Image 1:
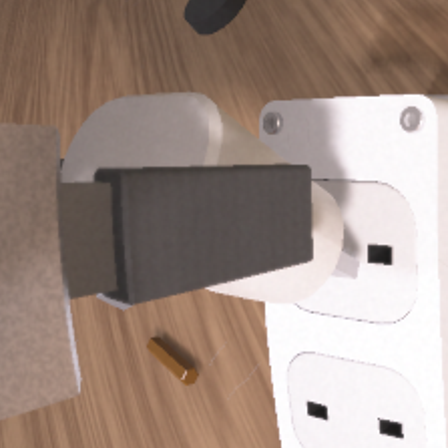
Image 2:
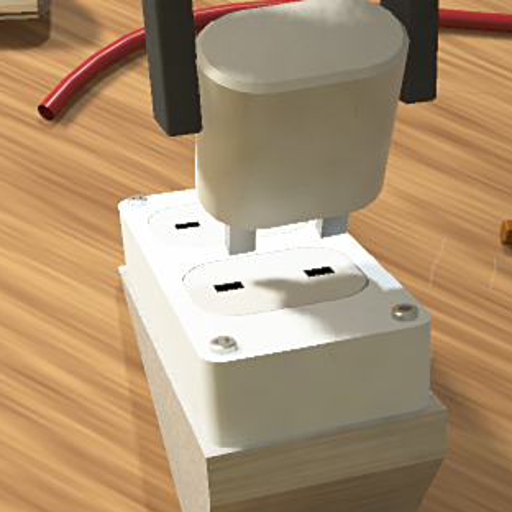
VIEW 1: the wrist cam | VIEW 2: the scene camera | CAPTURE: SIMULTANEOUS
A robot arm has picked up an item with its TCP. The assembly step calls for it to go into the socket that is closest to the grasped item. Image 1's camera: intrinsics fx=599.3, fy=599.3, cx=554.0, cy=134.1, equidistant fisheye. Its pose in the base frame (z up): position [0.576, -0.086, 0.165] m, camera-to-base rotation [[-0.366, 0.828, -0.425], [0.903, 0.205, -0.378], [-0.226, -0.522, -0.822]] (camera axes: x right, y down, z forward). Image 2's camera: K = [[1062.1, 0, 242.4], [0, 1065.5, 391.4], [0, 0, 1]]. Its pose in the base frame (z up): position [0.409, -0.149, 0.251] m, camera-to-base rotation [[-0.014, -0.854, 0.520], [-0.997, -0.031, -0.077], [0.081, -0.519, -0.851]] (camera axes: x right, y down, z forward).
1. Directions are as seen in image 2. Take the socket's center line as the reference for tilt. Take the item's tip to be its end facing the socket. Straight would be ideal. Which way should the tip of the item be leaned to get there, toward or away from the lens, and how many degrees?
Toward the lens, 25°

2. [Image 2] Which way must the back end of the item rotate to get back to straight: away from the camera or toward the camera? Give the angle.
Away from the camera, 25°

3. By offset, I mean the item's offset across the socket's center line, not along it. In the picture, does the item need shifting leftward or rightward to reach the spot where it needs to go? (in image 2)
It needs shifting leftward.

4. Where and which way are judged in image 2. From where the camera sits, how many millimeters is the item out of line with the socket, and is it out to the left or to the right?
3.0 mm, to the right

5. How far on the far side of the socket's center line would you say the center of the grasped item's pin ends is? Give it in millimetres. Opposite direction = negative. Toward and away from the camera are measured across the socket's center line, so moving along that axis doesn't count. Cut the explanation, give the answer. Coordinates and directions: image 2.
3.3

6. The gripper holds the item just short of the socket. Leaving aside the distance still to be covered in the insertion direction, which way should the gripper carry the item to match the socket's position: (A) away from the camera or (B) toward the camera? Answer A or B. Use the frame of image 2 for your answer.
B

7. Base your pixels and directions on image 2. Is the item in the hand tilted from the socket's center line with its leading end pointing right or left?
Left

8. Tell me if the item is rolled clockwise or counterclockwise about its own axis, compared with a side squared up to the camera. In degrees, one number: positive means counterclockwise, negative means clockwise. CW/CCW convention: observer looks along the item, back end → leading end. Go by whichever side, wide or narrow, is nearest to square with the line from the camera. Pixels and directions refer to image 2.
21
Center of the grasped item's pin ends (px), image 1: (306, 264)
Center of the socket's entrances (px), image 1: (340, 250)
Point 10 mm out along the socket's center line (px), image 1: (314, 257)
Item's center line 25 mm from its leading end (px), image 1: (237, 227)
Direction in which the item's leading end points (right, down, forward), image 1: [0.20, 0.46, 0.87]
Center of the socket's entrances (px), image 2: (274, 279)
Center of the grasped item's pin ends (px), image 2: (285, 240)
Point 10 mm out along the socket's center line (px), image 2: (272, 238)
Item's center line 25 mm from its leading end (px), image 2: (292, 159)
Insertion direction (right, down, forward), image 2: [0.06, 0.87, 0.49]
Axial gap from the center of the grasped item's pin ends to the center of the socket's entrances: 8.1 mm
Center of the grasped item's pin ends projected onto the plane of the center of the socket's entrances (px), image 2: (286, 272)
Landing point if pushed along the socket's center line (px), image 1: (327, 259)
